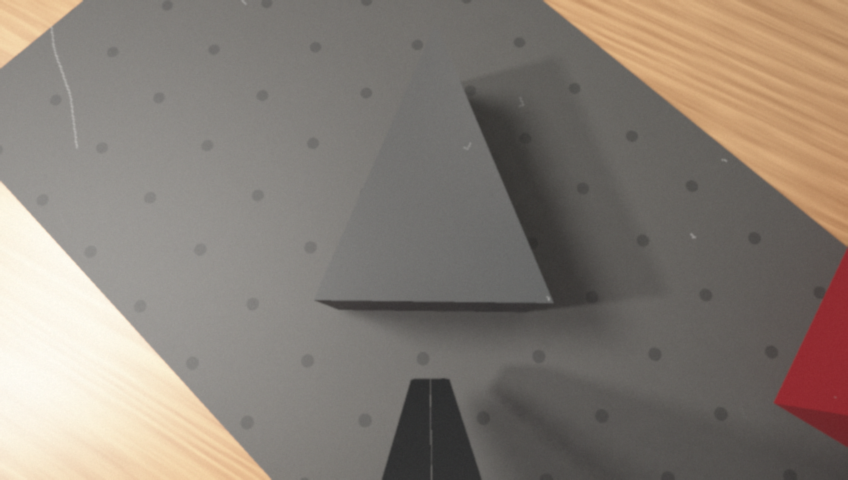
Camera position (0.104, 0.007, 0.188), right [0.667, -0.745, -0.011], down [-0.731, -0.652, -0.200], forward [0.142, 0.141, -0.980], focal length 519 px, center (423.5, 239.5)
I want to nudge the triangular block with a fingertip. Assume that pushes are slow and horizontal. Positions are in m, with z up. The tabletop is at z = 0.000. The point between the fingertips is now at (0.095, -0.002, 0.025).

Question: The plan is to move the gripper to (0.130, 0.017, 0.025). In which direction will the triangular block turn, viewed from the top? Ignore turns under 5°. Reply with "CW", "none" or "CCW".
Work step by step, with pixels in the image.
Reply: The push goes from (430, 388) to (459, 261).
In the image, it goes mostly up.
The center of mass is at (433, 219).
The push's line passes right of the center of mass.
Pushing up, right of the center of mass, turns it counterclockwise.
Answer: CCW

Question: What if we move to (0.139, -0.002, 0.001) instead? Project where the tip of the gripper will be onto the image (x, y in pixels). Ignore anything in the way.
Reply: (510, 289)

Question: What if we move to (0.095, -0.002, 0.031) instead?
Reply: (430, 390)
